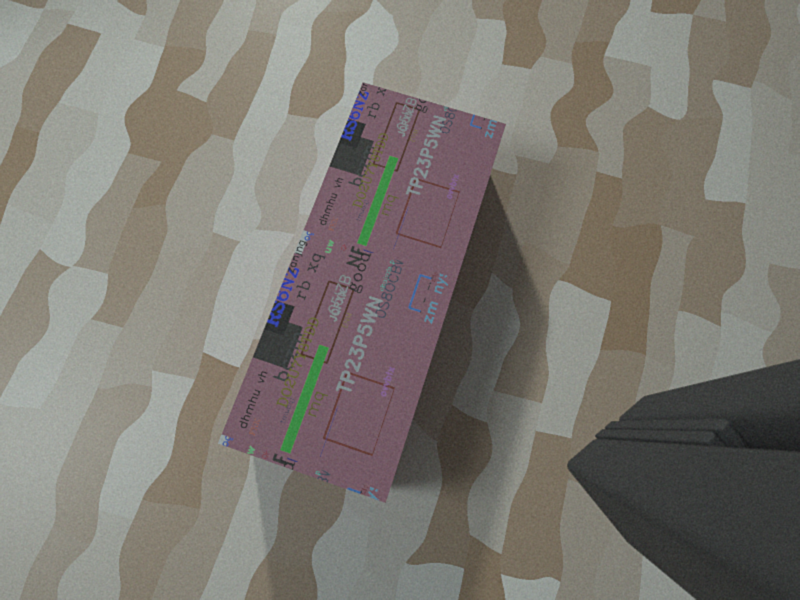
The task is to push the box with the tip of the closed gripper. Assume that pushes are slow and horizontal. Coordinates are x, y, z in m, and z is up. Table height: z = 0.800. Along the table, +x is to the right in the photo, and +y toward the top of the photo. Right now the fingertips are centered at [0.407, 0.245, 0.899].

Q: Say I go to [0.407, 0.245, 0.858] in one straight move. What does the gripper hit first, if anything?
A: Nothing
